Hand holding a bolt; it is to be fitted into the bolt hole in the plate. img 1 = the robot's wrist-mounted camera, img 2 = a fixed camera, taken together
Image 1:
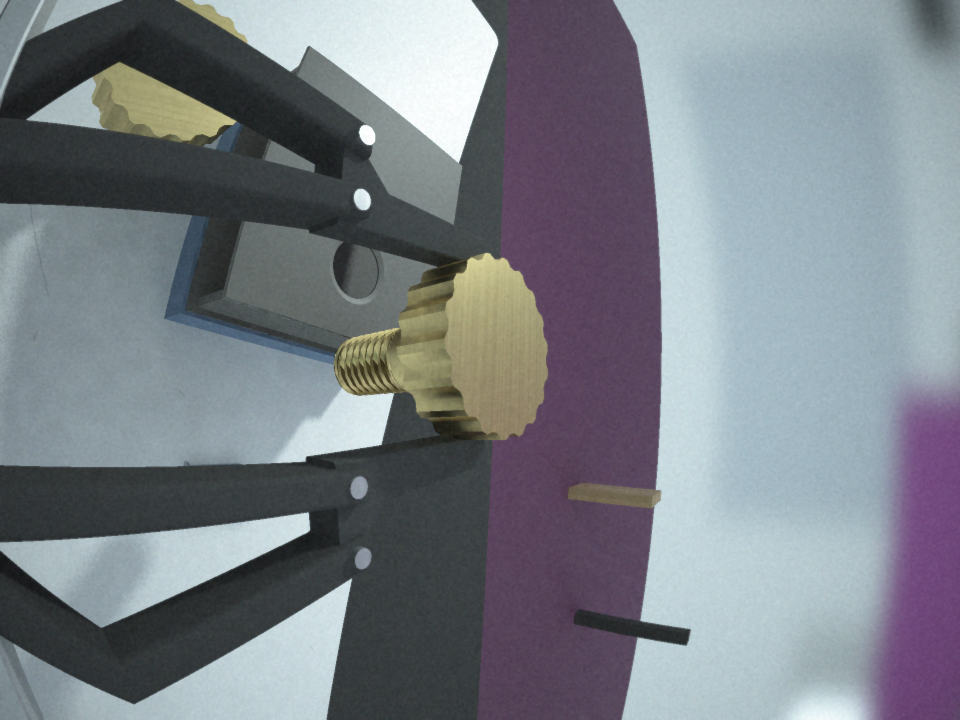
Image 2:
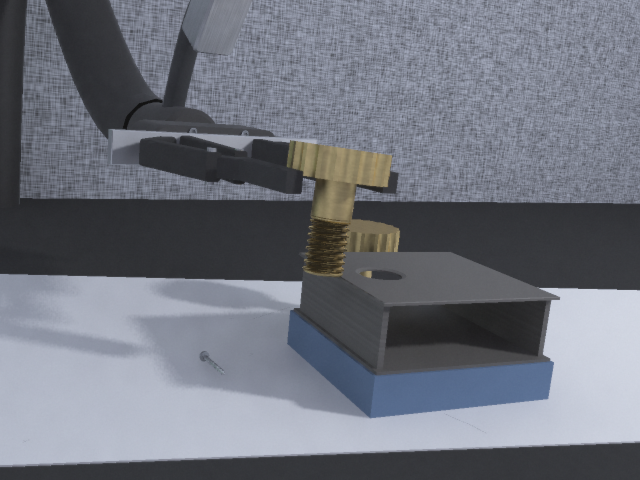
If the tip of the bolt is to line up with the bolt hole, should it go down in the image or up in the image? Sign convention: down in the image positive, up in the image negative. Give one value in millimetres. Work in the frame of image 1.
-33.5
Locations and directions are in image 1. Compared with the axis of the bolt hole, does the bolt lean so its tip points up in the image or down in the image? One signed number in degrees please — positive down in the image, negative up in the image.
5
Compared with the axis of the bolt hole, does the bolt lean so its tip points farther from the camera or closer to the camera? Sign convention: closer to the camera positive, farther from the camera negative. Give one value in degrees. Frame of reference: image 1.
-1
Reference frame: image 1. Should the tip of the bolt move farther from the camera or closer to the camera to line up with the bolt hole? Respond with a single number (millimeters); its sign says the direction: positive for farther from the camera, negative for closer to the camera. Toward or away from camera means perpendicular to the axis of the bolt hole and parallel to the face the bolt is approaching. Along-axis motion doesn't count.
8.2
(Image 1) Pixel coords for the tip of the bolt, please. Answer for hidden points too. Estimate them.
(355, 366)
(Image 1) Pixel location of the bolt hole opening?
(358, 268)
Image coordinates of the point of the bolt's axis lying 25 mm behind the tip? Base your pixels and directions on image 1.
(407, 359)
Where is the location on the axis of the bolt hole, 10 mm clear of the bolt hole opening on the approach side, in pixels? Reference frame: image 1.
(378, 263)
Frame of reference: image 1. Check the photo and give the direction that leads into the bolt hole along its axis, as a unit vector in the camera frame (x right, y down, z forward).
[-0.83, 0.00, 0.56]
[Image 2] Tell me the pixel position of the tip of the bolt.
(322, 272)
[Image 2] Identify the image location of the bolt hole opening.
(380, 273)
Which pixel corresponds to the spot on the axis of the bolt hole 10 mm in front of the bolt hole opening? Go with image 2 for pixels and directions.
(383, 253)
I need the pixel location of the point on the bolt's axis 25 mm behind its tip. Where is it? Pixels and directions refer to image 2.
(330, 220)
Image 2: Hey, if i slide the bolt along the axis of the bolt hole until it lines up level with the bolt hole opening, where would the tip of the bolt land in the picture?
(322, 276)
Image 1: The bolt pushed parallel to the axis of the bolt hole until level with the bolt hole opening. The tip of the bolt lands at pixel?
(351, 367)
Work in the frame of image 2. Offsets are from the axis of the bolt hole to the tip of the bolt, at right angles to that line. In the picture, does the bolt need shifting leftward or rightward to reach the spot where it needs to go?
It needs shifting rightward.
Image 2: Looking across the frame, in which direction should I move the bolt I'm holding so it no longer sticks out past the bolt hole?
To the right.
